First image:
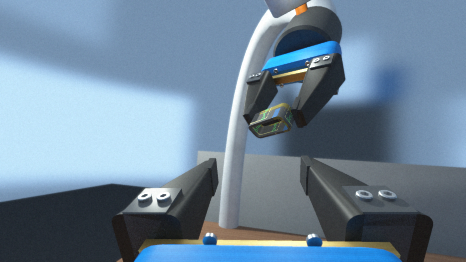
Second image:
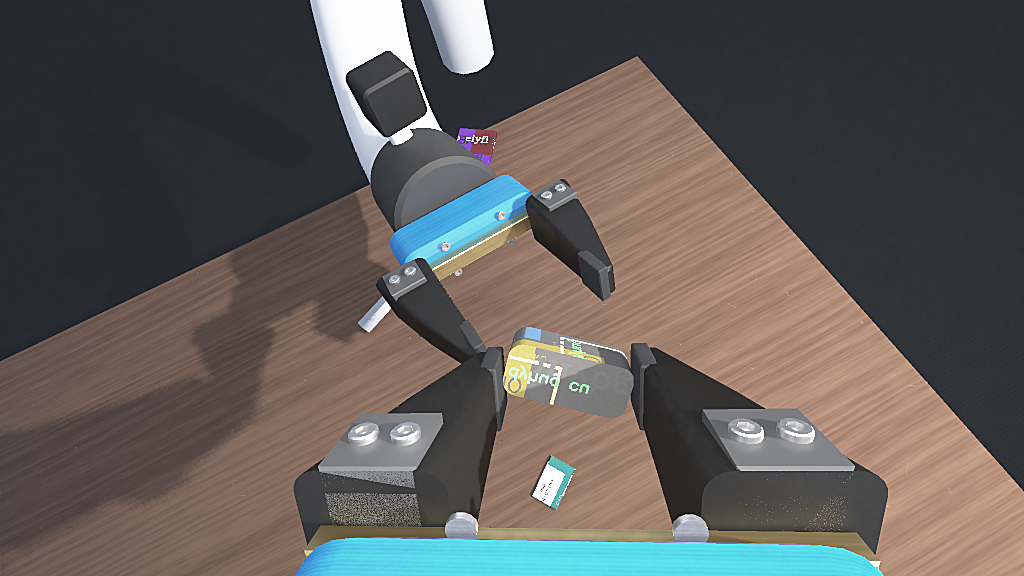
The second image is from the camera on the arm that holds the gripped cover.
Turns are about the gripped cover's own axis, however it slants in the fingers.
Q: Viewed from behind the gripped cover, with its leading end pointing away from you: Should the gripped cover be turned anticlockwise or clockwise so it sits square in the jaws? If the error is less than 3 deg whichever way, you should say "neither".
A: Anticlockwise
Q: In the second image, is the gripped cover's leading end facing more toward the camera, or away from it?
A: Away
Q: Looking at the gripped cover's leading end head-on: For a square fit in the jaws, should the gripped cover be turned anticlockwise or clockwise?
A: Clockwise
